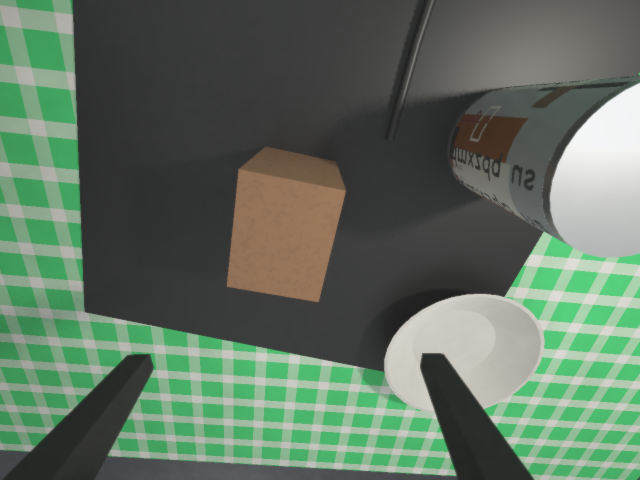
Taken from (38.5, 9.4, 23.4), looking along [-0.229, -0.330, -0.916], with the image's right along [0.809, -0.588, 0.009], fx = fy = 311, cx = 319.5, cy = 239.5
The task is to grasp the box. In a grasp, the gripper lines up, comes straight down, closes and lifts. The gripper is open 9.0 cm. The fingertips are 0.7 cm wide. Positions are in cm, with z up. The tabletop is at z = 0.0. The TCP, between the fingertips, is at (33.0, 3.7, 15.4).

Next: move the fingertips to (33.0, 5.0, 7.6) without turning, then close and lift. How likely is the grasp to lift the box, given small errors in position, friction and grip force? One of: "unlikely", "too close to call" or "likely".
likely

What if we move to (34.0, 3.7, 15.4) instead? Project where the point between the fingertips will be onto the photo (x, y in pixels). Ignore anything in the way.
(309, 347)

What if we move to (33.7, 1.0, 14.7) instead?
(346, 379)
